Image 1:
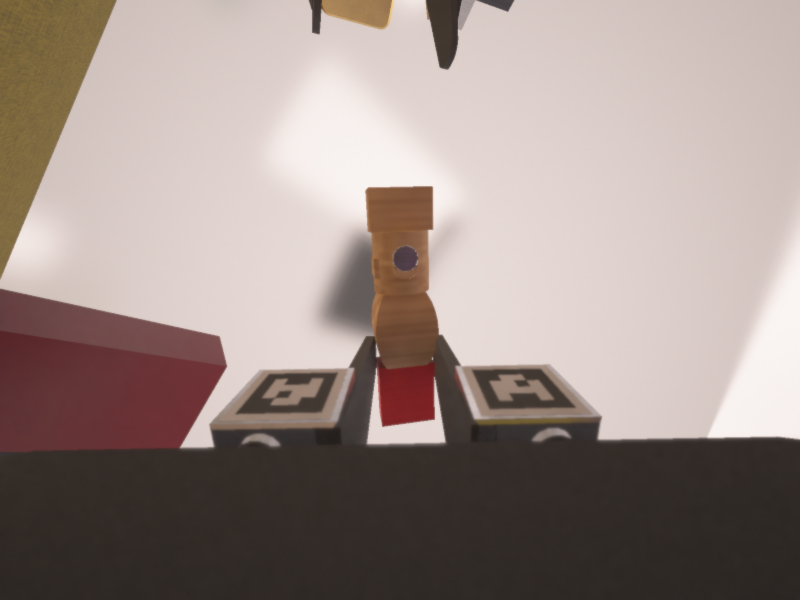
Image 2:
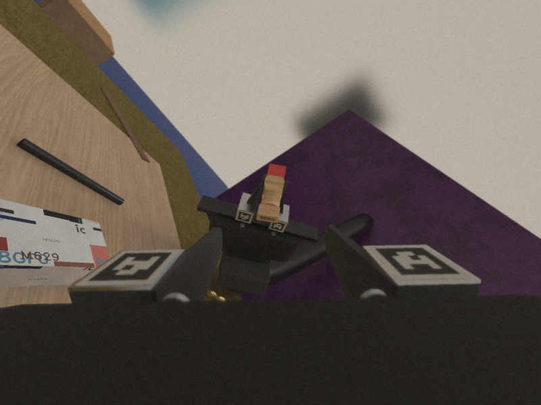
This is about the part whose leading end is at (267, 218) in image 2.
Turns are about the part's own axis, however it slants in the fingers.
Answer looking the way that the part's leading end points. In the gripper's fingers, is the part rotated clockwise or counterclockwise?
Clockwise

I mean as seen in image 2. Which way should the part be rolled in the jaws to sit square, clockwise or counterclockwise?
Clockwise

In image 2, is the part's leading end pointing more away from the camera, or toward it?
Toward

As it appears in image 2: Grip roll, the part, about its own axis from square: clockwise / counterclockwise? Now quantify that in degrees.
10° counterclockwise

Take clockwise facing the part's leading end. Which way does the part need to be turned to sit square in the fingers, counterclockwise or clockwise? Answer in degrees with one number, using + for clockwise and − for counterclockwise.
10
